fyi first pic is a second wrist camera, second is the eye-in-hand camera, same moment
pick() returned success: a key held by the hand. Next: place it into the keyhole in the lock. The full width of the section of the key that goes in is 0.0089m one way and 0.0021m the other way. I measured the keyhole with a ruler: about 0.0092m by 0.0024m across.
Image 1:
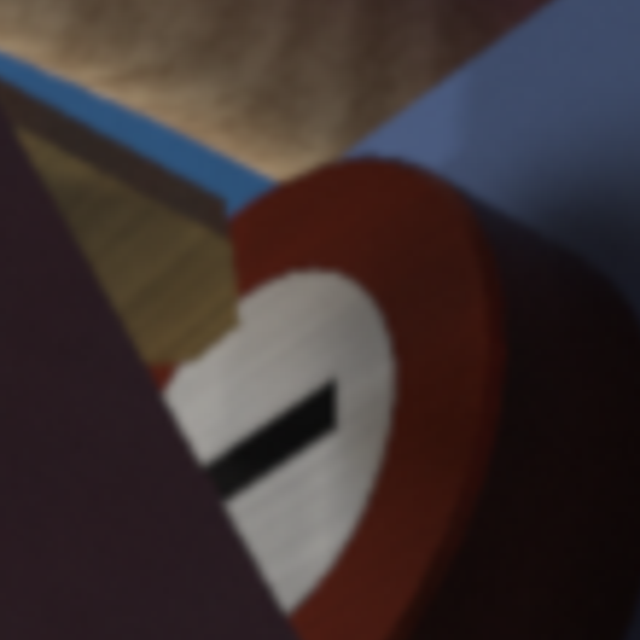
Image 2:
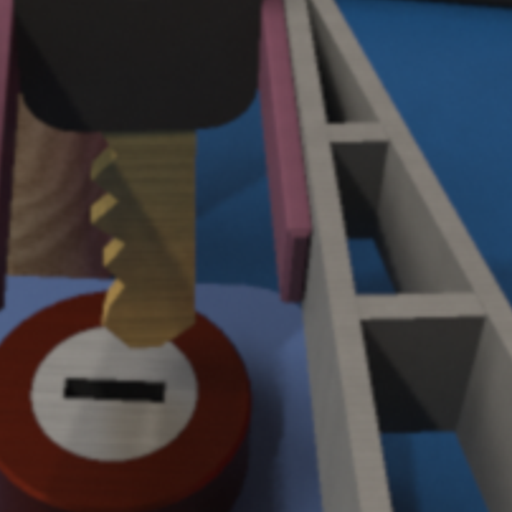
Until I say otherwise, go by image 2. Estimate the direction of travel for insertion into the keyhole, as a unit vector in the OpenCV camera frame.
[-0.02, 0.86, 0.52]
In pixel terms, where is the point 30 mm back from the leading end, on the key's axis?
(139, 79)
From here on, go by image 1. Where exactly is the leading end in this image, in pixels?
(214, 323)
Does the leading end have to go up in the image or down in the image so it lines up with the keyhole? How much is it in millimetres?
Down, 3.7 mm
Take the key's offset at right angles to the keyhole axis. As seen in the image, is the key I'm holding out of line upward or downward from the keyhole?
upward
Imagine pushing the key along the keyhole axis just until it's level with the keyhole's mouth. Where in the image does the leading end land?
(296, 368)
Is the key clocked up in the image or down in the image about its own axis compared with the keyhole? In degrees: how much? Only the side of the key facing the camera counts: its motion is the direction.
Up, 5 degrees
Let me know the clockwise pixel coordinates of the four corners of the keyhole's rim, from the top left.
(171, 487), (336, 375), (340, 429), (172, 540)
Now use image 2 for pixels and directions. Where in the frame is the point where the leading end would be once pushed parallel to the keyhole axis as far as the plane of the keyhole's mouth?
(144, 368)
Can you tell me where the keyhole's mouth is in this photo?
(114, 390)
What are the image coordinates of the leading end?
(144, 338)
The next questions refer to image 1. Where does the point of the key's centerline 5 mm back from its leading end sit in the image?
(105, 265)
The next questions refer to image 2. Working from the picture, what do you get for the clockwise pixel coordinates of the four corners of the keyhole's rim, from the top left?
(65, 377), (166, 382), (164, 403), (62, 398)
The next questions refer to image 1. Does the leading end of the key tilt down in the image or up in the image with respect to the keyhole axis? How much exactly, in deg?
Up, 1 degree
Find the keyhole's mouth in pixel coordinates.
(253, 459)
